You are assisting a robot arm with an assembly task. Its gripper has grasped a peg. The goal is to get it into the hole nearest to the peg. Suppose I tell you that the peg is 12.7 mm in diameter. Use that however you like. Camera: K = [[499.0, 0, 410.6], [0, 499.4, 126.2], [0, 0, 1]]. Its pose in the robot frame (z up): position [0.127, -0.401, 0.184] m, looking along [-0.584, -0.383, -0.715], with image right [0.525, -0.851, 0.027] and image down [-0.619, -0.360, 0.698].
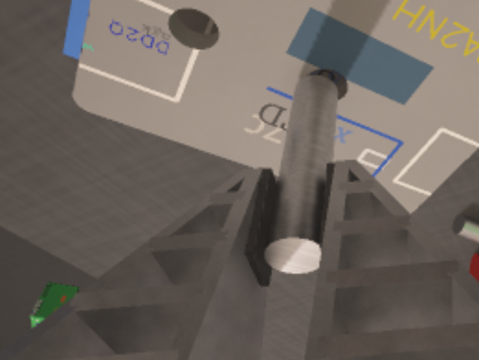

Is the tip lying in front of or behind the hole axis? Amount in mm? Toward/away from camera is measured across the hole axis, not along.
1 mm behind
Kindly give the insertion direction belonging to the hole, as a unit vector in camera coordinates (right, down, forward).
[-0.03, -0.70, 0.72]
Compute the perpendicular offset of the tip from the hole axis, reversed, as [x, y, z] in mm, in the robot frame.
[1.7, -2.1, 0.0]
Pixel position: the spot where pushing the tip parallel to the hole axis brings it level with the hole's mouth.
[317, 86]
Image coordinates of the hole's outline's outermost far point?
[323, 102]
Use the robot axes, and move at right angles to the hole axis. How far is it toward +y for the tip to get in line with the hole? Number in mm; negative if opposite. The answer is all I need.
-2
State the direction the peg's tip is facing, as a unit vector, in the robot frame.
[-0.07, 0.00, -1.00]
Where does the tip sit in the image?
[316, 92]
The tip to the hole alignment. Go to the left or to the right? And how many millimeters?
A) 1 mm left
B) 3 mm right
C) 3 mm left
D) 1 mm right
B
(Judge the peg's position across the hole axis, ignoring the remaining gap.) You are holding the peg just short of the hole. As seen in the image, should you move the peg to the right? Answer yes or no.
Yes
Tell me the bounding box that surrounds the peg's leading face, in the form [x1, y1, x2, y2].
[294, 75, 338, 109]
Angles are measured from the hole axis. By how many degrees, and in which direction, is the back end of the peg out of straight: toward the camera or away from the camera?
4°, toward the camera
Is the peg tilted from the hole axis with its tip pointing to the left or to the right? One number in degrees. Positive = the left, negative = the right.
+1
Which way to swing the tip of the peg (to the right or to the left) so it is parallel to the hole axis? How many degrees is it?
1° right
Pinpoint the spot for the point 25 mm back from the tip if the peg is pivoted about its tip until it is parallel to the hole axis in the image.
[305, 155]
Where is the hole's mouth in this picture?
[326, 86]
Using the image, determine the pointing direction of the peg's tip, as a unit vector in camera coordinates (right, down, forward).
[-0.06, -0.66, 0.75]
